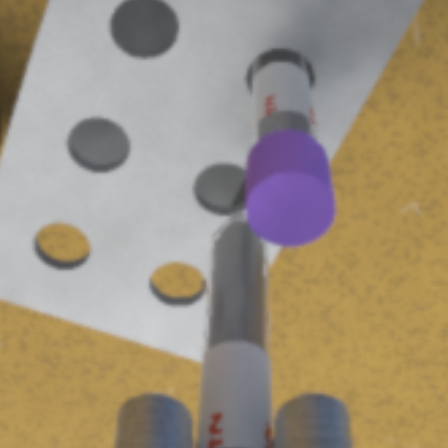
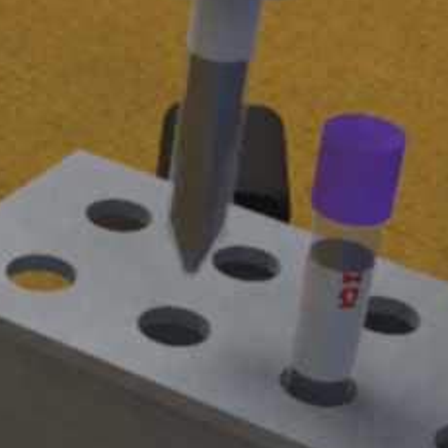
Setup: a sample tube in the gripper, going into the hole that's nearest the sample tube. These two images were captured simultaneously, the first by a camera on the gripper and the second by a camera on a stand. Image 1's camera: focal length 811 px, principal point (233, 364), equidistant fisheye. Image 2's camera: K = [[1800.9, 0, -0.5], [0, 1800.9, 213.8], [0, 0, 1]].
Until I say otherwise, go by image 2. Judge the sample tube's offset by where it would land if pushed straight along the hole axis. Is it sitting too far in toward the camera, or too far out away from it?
Too far in toward the camera
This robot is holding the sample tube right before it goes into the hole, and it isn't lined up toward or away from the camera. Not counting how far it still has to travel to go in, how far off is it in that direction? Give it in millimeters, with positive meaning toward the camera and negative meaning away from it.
+2.9 mm
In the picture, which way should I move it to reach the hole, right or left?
left
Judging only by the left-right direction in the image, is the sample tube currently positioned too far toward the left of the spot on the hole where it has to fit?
No
